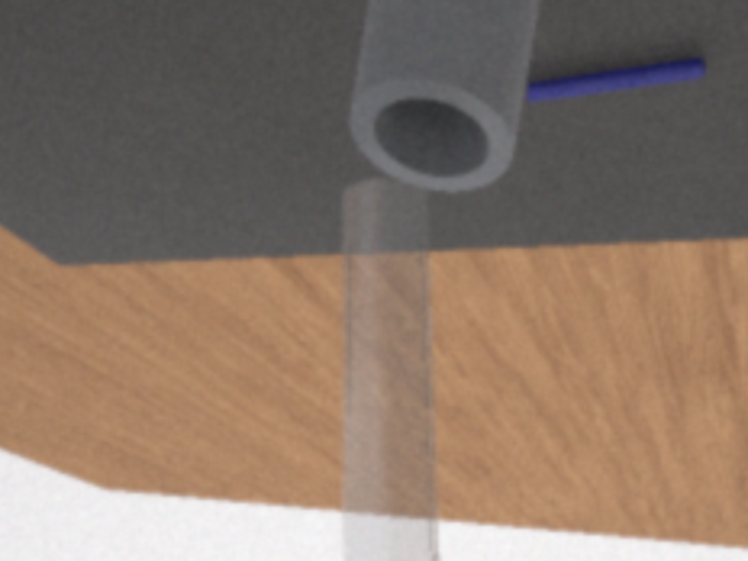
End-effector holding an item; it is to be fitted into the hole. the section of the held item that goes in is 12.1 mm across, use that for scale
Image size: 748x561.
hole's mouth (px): (431, 140)
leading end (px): (385, 197)
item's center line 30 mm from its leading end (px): (389, 471)
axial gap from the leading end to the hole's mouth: 8.7 mm
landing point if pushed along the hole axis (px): (398, 120)
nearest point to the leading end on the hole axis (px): (418, 215)

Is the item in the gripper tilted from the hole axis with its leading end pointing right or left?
left

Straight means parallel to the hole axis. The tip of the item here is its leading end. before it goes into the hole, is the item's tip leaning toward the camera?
yes

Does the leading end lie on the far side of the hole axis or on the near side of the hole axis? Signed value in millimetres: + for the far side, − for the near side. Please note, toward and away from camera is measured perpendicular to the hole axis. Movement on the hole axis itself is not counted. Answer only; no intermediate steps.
-1.9

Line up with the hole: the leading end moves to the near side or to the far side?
far side
